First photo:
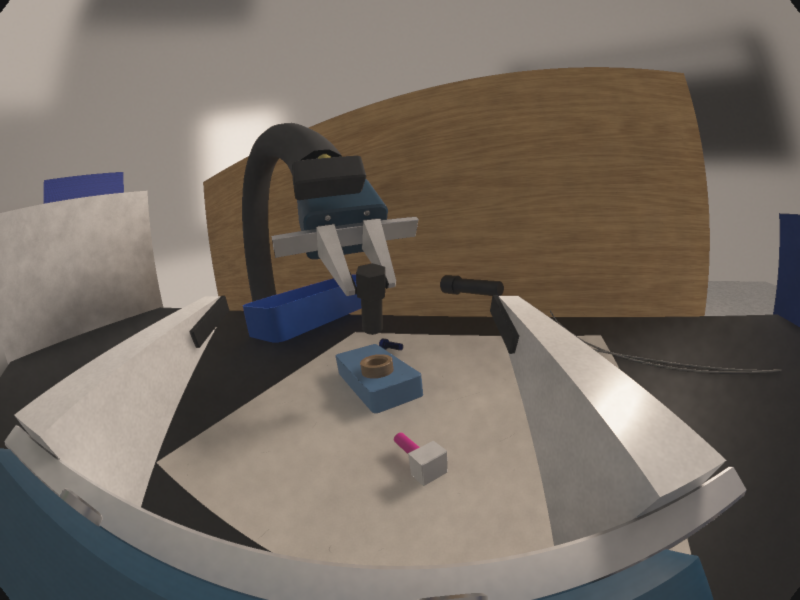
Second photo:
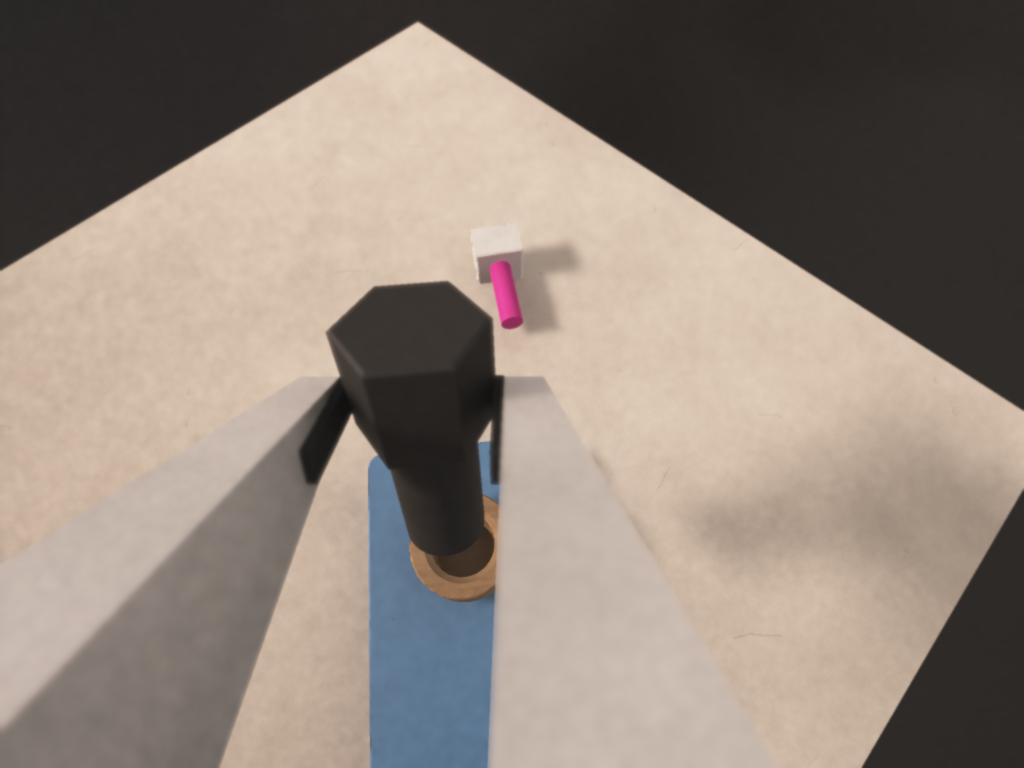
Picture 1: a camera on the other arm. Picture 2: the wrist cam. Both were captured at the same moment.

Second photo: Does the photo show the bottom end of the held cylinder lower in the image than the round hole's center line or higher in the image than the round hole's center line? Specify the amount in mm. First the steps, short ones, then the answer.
Tip at [446, 523], round hole at [462, 542]
Gap along the axis ≈ 26.1 mm
Pushed straight in, it lands at [458, 544]
Its miss has a component of 1.4 px toward the bottom of the picture
Scale that way ≈ 4.19 px/mm
Offset = 1.4 / 4.19 = 0.3 mm
=> 0.3 mm lower
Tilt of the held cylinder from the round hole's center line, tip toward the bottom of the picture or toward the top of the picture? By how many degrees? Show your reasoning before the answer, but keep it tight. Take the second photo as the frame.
Tip at [446, 523]
50 mm back along its center line: [411, 329]
If it were straight, that would be at [397, 442]
The difference has a component of 122.5 px toward the top of the picture
At about 7.1 px/mm, that's 122.5 / 7.1 = 17.3 mm
Its top leans asin(17.3 / 50) = 20° that way, so its tip points toward the bottom of the picture
=> 20 degrees down
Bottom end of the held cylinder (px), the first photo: [372, 329]
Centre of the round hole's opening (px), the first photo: [376, 360]
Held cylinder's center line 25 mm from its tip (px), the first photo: [371, 302]
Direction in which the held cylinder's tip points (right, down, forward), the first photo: [-0.03, 0.85, 0.52]
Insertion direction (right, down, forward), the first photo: [0.11, 0.97, 0.22]
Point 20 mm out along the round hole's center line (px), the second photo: [453, 527]
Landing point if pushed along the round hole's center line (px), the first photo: [376, 360]
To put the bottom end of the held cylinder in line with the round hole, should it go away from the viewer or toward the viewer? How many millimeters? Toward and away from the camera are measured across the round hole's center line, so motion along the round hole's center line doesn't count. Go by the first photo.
0.5 mm toward
